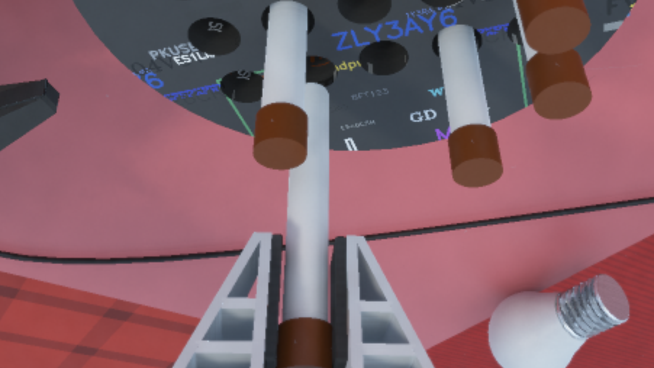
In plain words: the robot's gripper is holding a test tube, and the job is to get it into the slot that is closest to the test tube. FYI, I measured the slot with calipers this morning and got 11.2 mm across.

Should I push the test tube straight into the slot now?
Yes. It's lined up and straight, so slide it straight in.
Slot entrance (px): (313, 73)
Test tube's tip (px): (311, 93)
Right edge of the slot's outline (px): (337, 73)
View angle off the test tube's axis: 49°
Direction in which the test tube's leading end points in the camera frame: [-0.04, -0.78, 0.63]
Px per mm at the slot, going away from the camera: 3.0
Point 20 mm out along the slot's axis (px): (311, 142)
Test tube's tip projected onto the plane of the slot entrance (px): (311, 73)
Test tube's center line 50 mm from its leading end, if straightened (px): (305, 304)
